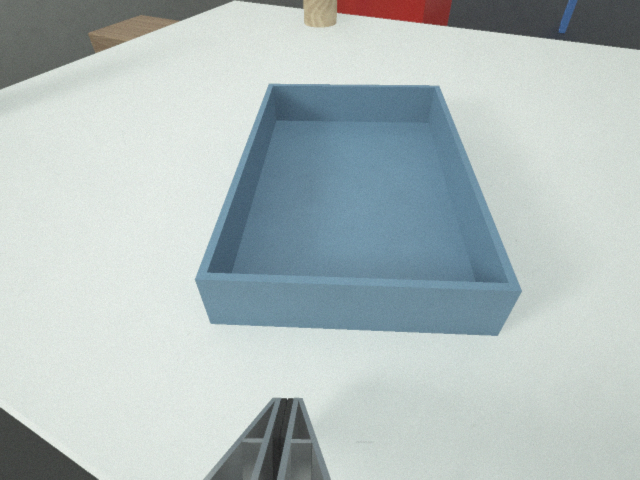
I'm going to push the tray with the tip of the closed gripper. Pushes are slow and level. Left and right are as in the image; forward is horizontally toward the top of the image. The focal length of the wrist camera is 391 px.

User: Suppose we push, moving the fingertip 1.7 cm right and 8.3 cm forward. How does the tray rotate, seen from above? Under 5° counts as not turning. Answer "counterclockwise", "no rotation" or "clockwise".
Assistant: no rotation

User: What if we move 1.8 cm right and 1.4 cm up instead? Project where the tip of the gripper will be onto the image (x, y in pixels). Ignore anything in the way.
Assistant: (338, 403)
